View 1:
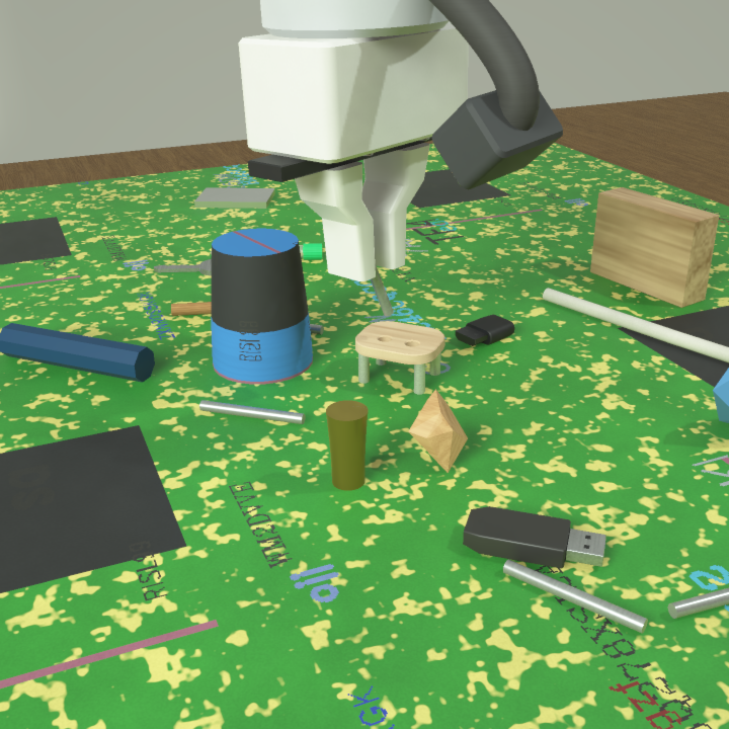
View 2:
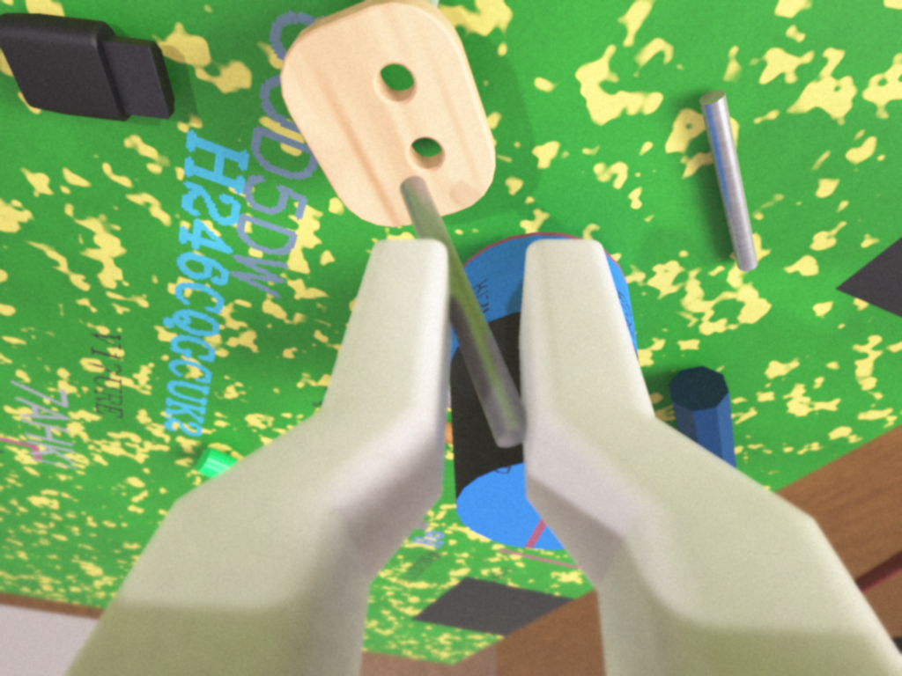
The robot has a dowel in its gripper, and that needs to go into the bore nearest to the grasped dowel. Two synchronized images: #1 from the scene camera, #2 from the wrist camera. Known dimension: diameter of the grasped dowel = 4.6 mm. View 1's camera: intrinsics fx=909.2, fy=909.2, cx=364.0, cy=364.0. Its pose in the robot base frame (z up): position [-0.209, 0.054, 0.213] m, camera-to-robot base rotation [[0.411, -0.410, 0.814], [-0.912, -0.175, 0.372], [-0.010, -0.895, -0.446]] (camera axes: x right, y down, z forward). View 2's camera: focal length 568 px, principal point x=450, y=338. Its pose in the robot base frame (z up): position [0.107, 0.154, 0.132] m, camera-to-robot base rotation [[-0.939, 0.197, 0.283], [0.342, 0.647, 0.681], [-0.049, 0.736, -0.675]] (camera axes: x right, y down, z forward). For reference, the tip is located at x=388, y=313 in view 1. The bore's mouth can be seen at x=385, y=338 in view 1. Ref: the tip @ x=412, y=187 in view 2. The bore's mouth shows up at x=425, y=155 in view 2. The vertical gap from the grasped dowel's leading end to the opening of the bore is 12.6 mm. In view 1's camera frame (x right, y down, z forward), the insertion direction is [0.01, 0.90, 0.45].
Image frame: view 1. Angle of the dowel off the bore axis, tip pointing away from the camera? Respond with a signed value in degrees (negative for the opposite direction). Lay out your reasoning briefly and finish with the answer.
Tip at x=388, y=313
10 mm back along its center line: x=381, y=295
If it were straight, that would be at x=388, y=292
The difference has a component of 1.5 px closer to the camera
At about 0.86 px/mm, that's 1.5 / 0.86 = 1.7 mm
Its rear end leans asin(1.7 / 10) = 10° that way, so its tip points farther from the camera
Answer: +10
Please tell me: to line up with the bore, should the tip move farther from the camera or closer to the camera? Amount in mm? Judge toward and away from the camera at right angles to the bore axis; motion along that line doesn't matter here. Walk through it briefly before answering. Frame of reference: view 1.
View 1: tip at x=388, y=313, bore at x=385, y=338
View 2: tip at x=412, y=187, bore at x=425, y=155
Let g be the gap along the axis, d the offset away from view 1's camera, and s the offset to the right in view 1
s ≈ 1.6 mm
In view 1 it looks 11.3 mm out along the axis: 0.91 g + 0.42 d = 11.3
In view 2 it looks -1.2 mm across the axis (right is positive): -0.61 d - 0.8 s = -1.2
Solving: g = 12.5 mm, d = -0.1 mm
Answer: Farther, 0.1 mm
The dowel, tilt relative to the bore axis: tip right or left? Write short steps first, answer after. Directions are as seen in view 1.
Tip at x=388, y=313
10 mm back along its center line: x=381, y=295
If it were straight, that would be at x=388, y=292
The difference has a component of 7.0 px left
At about 2.28 px/mm, that's 7.0 / 2.28 = 3.1 mm
Its rear end leans asin(3.1 / 10) = 18° that way, so its tip points right
Answer: Right
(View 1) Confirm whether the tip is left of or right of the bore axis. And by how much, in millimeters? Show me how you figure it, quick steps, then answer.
Tip at x=388, y=313, bore at x=385, y=338
Gap along the axis ≈ 12.6 mm
Pushed straight in, it lands at x=388, y=338
Its miss has a component of 3.7 px right
Scale that way ≈ 2.22 px/mm
Offset = 3.7 / 2.22 = 1.7 mm
Answer: Right, 1.7 mm
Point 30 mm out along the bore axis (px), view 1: x=385, y=276
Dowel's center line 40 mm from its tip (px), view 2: x=496, y=391
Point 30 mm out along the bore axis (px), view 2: x=408, y=263
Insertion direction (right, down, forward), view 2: [0.05, -0.74, 0.67]
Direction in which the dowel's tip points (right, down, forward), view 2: [-0.29, -0.77, 0.57]
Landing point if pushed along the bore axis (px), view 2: x=419, y=148
